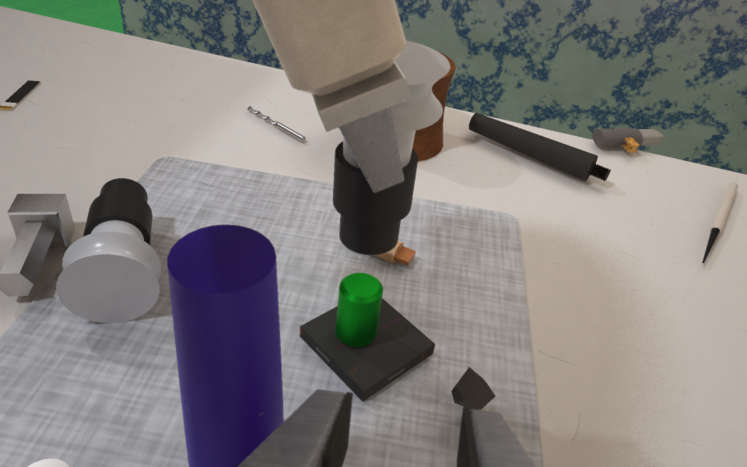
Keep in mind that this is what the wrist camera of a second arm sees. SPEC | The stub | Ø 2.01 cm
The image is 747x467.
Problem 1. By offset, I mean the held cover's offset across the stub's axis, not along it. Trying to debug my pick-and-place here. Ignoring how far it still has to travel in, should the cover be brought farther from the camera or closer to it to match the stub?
Farther
